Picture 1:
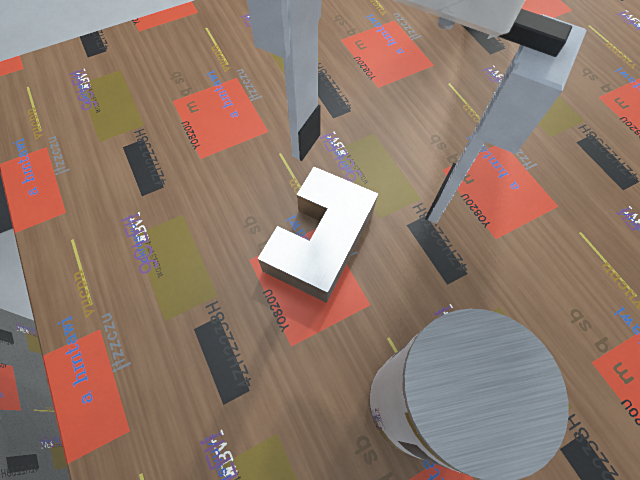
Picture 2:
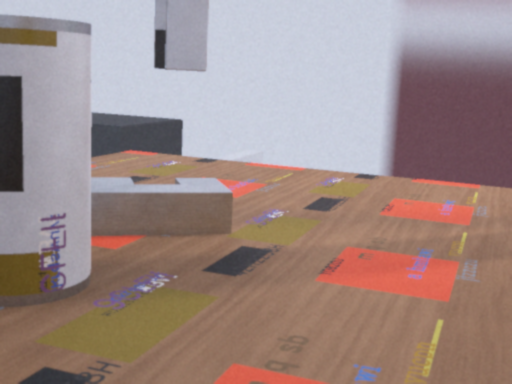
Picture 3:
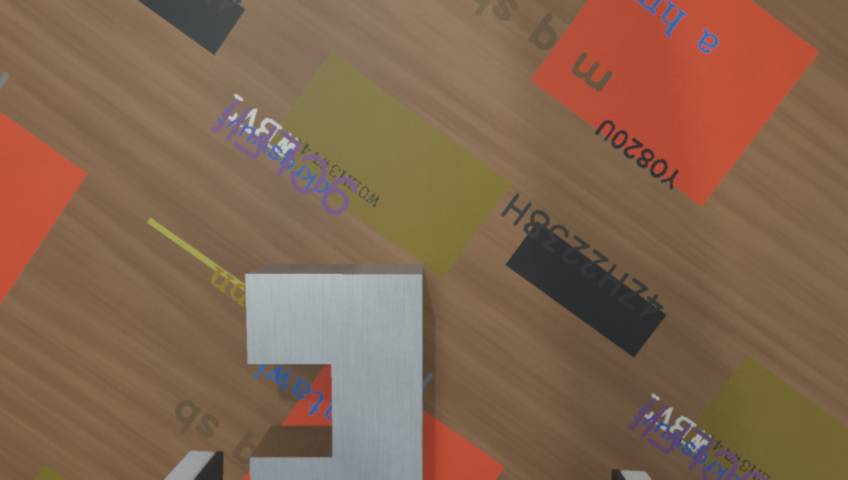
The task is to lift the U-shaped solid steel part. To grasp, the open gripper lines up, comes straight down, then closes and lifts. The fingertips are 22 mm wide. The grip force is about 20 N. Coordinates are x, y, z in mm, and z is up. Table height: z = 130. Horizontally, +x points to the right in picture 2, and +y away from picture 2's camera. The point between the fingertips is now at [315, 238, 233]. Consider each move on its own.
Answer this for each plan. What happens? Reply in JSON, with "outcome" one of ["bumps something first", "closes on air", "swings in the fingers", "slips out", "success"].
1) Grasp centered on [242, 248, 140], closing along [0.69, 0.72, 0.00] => {"outcome": "bumps something first"}
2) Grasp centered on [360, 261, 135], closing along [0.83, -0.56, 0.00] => {"outcome": "bumps something first"}
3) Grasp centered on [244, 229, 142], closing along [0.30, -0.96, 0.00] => {"outcome": "closes on air"}
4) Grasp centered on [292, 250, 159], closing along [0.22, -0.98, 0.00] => {"outcome": "closes on air"}
